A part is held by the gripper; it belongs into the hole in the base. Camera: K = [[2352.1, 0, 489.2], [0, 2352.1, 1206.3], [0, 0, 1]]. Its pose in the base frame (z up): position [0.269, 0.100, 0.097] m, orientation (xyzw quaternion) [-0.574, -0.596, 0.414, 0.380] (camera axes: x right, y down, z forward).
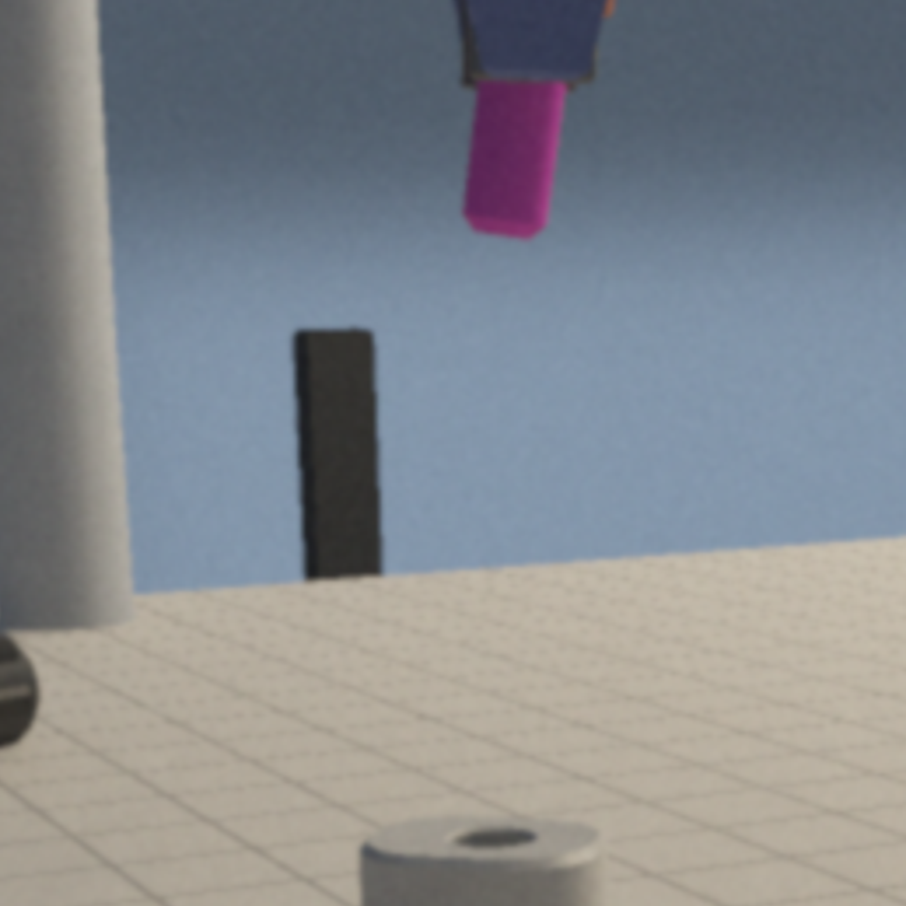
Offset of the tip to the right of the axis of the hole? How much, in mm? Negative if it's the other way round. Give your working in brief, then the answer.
Tip at [502, 236], hole at [491, 837]
Gap along the axis ≈ 79.6 mm
Pushed straight in, it lands at [512, 840]
Its miss has a component of 21.6 px to the right
Scale that way ≈ 7.0 px/mm
Offset = 21.6 / 7.0 = 3.1 mm
So: 3.1
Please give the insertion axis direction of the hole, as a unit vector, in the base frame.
[0.00, 0.00, -1.00]
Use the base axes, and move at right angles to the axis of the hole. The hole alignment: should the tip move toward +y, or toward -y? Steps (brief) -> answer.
Move to the right ≈ -3.1 mm, along [-0.05, 1.00, 0.00]
Move away from the viewer ≈ 2.1 mm, along [-1.00, -0.05, 0.00]
y: -3.1 × 1.0 + 2.1 × -0.05 = -3.2 mm
So: -y
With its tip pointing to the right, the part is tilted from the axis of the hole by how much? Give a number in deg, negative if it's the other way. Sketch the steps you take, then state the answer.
Tip at [502, 236]
10 mm back along its center line: [512, 152]
If it were straight, that would be at [500, 151]
The difference has a component of 12.1 px to the right
At about 7.79 px/mm, that's 12.1 / 7.79 = 1.6 mm
Its tail end leans asin(1.6 / 10) = 9° that way, so its tip points to the left
So: -9
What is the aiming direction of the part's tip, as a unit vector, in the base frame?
[-0.01, -0.16, -0.99]
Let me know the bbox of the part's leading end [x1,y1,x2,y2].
[474, 232, 529, 240]
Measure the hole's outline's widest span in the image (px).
85 px
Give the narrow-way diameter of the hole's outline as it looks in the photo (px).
19 px
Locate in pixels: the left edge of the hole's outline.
[448, 838]
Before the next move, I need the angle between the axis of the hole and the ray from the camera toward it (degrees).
77°
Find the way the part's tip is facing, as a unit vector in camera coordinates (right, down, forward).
[-0.13, 0.92, 0.38]
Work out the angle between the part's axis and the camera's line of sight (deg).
90°
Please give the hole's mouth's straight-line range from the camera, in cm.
34.1 cm
